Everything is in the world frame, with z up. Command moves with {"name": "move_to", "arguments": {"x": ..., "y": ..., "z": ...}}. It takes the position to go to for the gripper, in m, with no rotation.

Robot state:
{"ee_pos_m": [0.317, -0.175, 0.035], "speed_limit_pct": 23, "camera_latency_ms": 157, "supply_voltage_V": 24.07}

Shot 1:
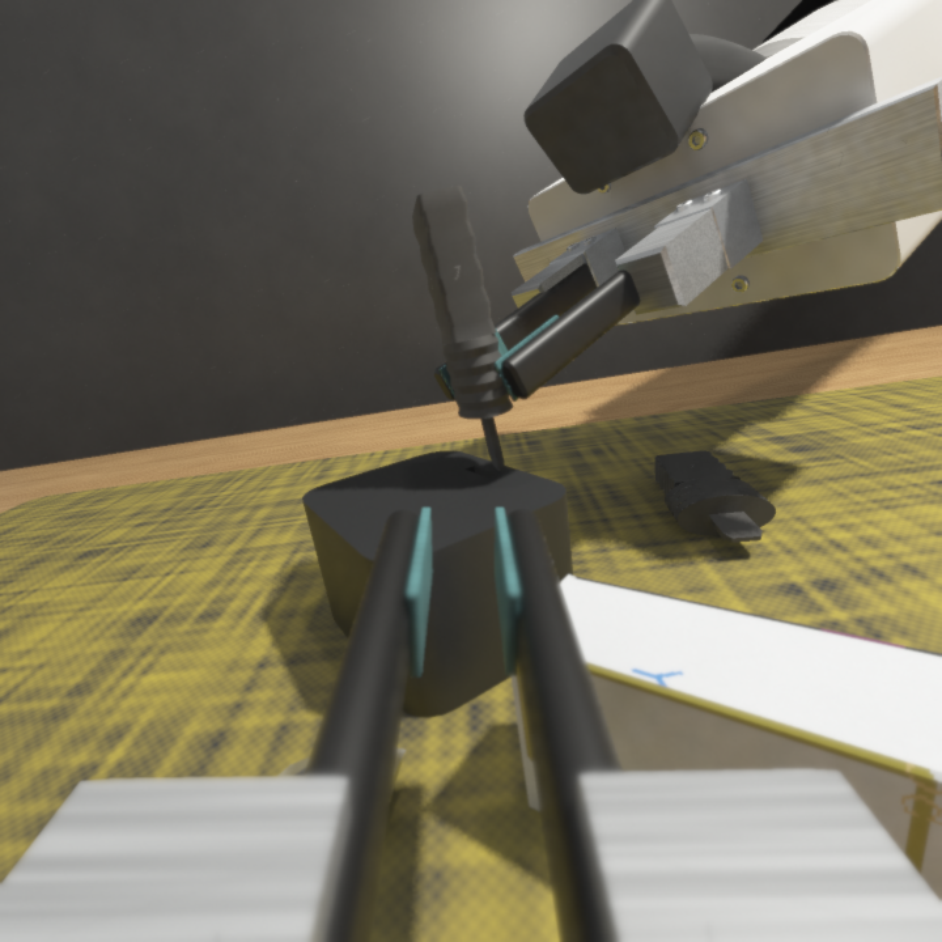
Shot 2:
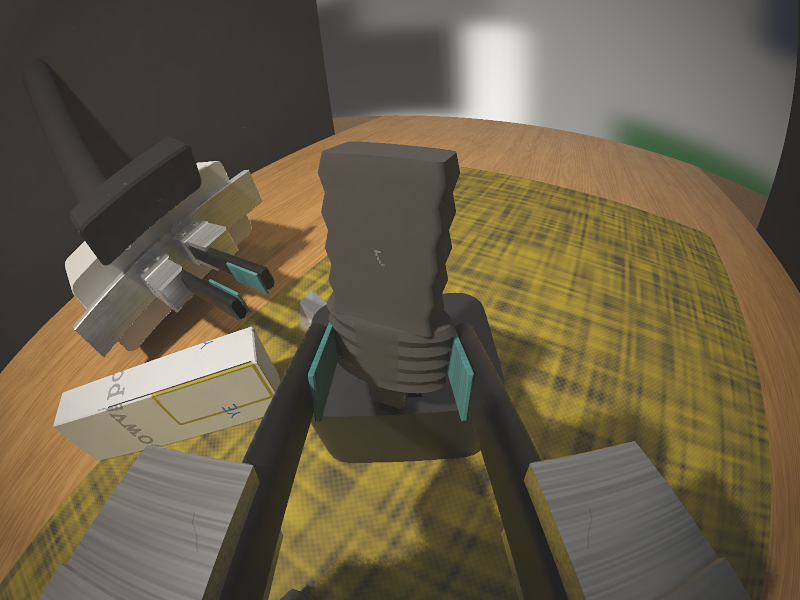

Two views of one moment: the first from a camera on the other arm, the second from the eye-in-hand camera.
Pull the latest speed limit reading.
23%
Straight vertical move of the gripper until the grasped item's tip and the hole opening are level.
{"name": "move_to", "arguments": {"x": 0.317, "y": -0.175, "z": 0.034}}
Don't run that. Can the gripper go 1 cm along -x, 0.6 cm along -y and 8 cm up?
{"name": "move_to", "arguments": {"x": 0.307, "y": -0.181, "z": 0.115}}
